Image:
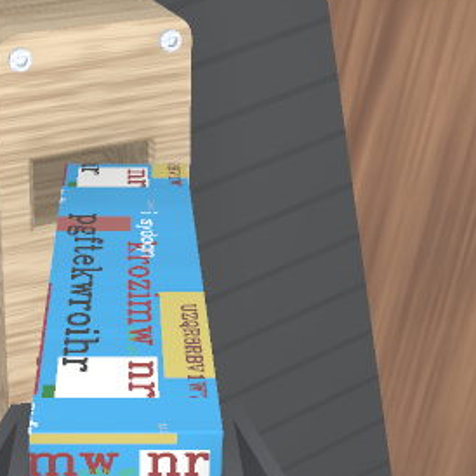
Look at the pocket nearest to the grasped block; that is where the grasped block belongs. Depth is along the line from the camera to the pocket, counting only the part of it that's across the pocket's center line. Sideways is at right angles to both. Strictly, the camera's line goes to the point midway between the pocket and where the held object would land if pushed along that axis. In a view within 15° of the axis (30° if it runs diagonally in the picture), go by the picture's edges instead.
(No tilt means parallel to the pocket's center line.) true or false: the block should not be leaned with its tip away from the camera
true

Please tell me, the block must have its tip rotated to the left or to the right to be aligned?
To the left.

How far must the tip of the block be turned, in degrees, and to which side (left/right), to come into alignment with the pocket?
17 degrees, left

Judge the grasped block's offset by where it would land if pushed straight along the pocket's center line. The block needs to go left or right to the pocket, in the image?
Left

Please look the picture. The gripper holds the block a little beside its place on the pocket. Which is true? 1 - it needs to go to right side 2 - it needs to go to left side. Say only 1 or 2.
2
